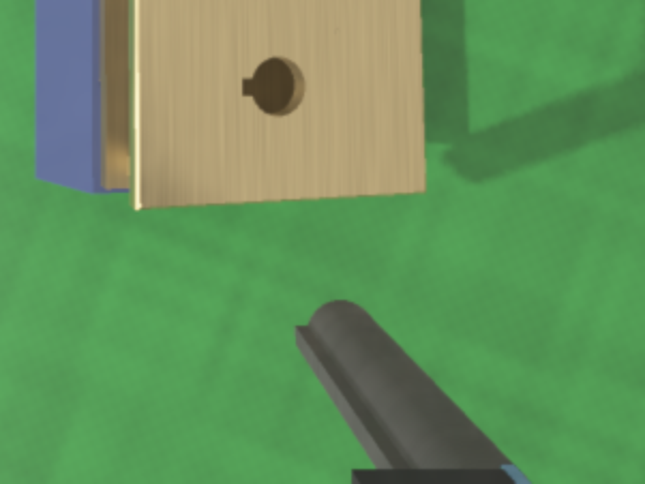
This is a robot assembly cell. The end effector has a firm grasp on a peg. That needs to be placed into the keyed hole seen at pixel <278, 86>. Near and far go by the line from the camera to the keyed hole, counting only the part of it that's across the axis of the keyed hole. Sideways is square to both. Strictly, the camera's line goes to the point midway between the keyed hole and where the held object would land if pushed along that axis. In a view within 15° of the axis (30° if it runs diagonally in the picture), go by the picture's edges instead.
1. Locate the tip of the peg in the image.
[339, 333]
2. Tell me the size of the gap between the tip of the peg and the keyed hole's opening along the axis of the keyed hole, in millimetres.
19 mm
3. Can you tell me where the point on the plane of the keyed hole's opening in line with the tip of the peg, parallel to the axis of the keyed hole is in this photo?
[264, 283]
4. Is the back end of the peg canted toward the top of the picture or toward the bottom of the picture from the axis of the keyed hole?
down
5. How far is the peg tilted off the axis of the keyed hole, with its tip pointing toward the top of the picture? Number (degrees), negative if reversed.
+6
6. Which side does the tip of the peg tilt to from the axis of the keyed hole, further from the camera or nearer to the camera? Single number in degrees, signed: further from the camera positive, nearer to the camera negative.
+13
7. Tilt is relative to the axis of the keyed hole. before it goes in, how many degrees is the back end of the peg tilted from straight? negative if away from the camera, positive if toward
+13°
